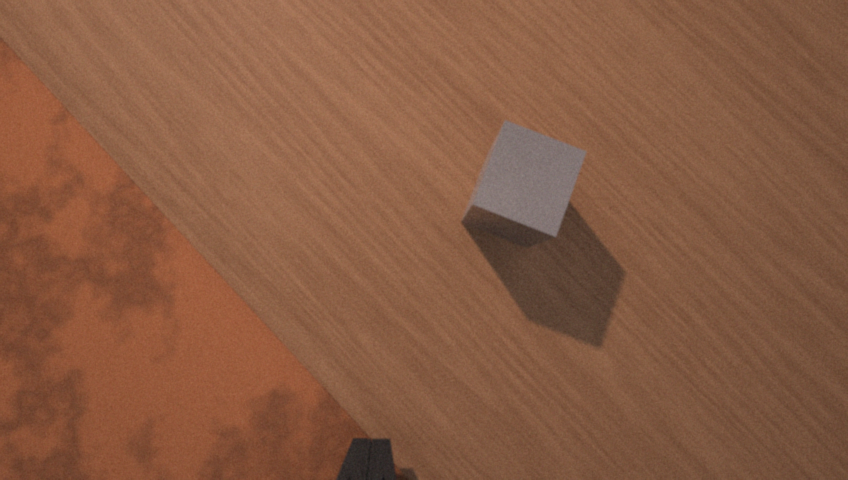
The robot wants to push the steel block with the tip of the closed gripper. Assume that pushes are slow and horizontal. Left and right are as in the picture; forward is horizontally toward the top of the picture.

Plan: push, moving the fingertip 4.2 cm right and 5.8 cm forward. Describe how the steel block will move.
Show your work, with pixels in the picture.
The push goes from (372, 449) to (529, 222).
In the picture, it goes mostly up.
The center of mass is at (517, 190). Projected to the push's height, it's at (511, 195).
The push's line passes right of the center of mass.
Pushing up, right of the center of mass, turns it counterclockwise.
Answer: It slides, and turns counterclockwise by about 30° (seen from above).

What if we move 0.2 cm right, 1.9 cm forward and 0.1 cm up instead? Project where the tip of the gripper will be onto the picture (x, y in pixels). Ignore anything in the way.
(381, 371)
